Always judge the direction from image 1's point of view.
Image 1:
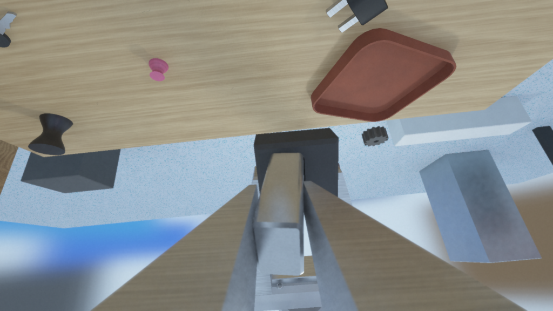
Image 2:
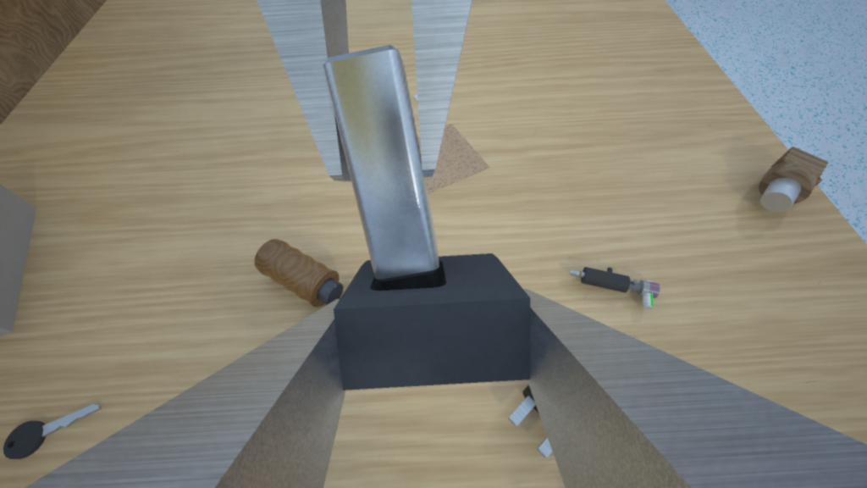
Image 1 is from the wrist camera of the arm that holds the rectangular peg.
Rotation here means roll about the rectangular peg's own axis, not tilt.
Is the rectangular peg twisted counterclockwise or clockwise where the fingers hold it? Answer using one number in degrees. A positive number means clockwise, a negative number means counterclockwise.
0
